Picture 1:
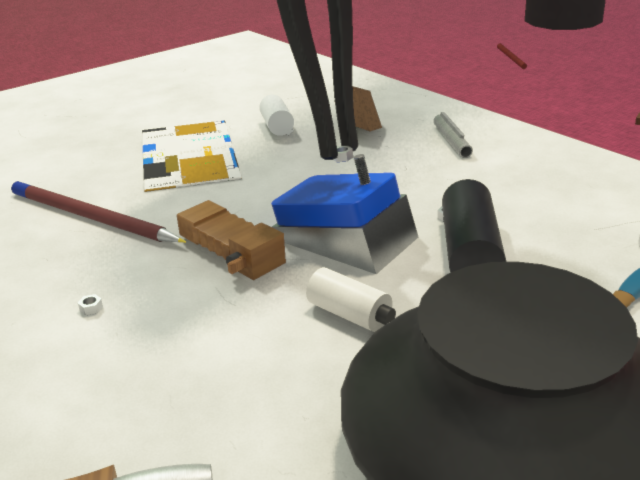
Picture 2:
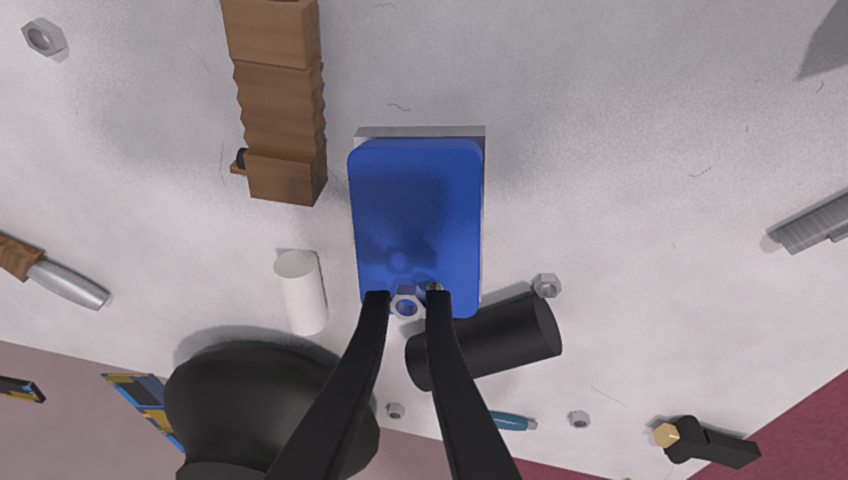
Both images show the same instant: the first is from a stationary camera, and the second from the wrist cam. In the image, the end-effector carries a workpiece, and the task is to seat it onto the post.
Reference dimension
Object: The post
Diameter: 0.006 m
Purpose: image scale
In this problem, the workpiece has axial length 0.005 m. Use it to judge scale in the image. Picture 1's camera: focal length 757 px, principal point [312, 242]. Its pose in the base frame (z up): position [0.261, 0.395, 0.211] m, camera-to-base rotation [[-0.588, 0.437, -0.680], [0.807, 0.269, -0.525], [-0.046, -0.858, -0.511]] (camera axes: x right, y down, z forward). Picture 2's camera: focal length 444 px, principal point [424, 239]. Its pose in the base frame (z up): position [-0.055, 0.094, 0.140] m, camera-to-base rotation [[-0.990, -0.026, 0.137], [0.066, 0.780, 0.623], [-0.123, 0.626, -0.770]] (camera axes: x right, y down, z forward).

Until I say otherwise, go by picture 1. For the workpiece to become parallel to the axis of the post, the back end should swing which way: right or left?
Left
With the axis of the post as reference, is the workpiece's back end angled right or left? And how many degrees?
7° right
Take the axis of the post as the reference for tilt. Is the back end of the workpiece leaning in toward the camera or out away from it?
toward
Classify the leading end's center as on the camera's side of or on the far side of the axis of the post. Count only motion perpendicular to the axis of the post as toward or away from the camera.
Camera's side
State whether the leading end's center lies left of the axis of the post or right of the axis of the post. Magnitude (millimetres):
8.2 mm left
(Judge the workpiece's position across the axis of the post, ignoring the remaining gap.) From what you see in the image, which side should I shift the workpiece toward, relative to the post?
The right
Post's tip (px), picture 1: [358, 155]
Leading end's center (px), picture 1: [342, 158]
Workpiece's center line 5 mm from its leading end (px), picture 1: [341, 149]
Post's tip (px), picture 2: [428, 312]
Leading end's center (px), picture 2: [409, 296]
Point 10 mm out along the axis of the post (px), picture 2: [424, 331]
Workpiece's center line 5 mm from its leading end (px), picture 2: [406, 307]
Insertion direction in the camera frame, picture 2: [0.14, -0.39, 0.91]
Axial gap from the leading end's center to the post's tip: 0.9 mm
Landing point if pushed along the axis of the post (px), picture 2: [409, 295]
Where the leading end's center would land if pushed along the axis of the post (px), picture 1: [343, 160]
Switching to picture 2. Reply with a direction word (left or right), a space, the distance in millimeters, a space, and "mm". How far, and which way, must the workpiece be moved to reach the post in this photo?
right 7.1 mm
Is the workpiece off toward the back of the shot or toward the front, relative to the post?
Toward the front
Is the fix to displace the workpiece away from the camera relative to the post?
Yes
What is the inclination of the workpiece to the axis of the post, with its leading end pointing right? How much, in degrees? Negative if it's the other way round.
-2
